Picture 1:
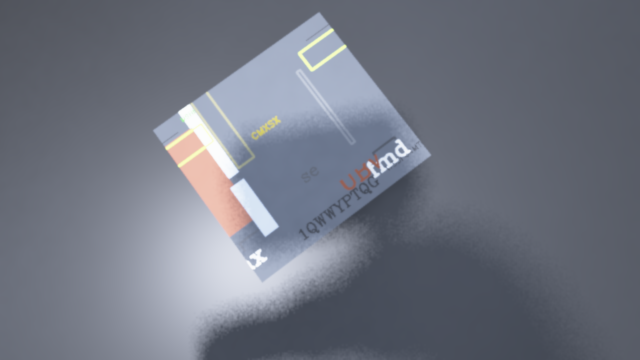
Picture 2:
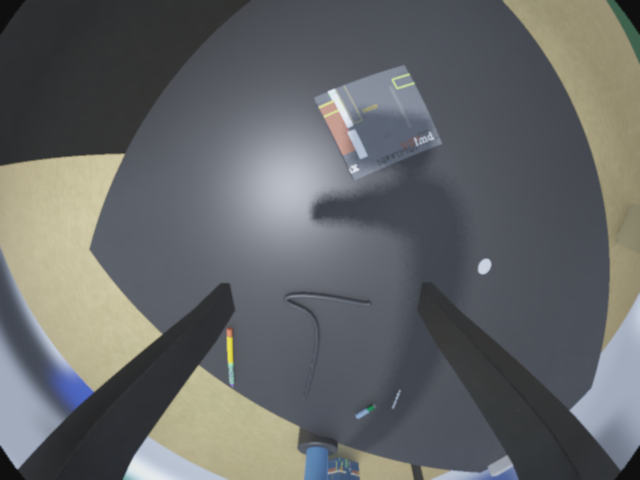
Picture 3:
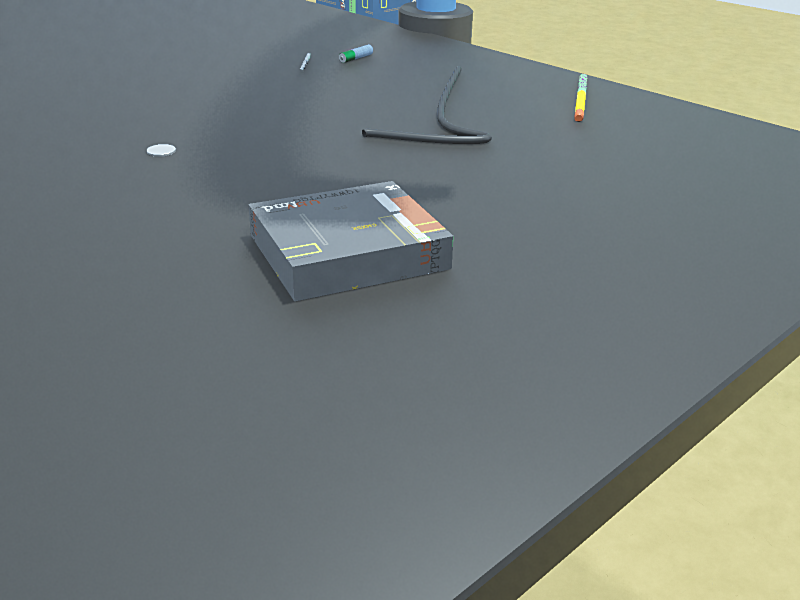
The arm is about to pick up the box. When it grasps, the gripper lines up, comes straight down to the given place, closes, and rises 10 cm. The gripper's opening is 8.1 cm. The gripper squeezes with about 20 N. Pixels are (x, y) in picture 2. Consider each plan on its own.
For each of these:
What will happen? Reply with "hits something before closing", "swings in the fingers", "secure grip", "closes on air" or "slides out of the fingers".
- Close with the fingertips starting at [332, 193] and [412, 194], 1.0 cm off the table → closes on air
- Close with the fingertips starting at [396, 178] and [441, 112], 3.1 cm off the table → closes on air
